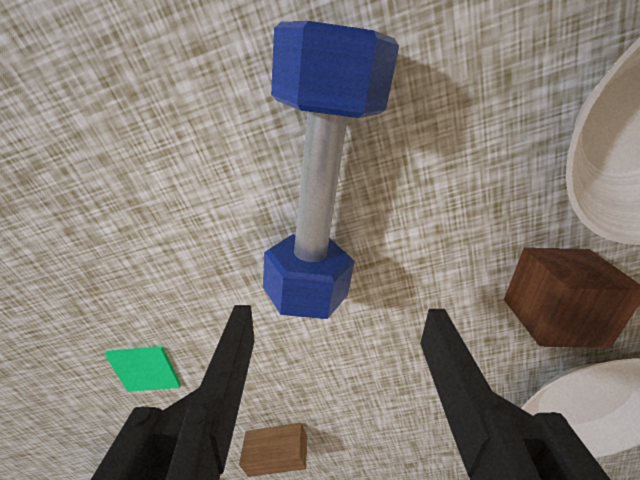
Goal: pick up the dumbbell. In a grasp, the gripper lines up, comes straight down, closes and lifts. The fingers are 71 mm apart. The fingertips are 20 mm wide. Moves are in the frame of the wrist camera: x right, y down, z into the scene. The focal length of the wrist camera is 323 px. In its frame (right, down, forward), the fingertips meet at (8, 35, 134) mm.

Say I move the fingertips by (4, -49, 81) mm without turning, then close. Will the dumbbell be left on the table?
Yes
